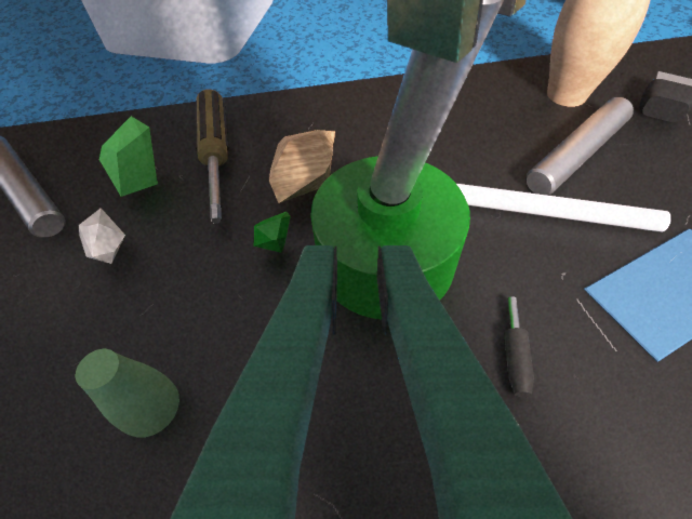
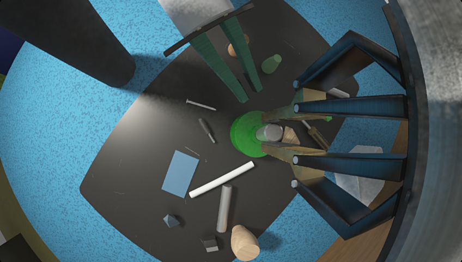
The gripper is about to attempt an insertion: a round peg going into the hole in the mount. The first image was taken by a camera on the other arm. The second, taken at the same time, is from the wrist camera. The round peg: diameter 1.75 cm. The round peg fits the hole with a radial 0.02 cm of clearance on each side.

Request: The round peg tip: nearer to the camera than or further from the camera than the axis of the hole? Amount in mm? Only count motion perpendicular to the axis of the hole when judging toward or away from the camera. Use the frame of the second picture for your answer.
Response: 0.0 mm
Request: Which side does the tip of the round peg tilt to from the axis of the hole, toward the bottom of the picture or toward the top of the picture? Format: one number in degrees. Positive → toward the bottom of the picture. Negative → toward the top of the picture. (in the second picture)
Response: 1
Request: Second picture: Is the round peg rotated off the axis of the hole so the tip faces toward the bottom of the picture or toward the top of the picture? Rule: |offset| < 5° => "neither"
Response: neither
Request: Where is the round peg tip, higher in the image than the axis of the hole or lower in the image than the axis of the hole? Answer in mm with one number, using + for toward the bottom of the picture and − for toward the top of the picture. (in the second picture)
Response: -0.1
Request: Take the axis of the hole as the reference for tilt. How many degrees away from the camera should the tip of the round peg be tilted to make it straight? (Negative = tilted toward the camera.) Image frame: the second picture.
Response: -14°
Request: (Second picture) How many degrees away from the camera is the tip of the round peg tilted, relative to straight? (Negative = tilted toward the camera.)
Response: 14°
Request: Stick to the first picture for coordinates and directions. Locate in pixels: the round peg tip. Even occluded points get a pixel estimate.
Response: [389, 187]
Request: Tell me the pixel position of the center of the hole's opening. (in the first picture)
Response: [389, 190]
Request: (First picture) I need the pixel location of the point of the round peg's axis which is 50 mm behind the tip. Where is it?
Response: [424, 100]
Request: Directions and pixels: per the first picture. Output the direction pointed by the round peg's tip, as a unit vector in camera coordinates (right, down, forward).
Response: [-0.13, 0.41, 0.90]
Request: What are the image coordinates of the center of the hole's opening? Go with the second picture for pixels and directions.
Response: [261, 134]
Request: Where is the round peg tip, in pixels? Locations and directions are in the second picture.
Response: [261, 134]
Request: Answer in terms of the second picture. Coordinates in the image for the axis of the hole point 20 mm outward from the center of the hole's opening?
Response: [266, 134]
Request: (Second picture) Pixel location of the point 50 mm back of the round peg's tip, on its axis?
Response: [266, 133]
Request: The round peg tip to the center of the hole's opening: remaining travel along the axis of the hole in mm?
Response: 1.9 mm
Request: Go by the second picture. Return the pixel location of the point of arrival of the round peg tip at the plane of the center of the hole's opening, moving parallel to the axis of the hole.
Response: [261, 134]
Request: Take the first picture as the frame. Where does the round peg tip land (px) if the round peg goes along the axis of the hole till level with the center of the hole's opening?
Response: [389, 191]
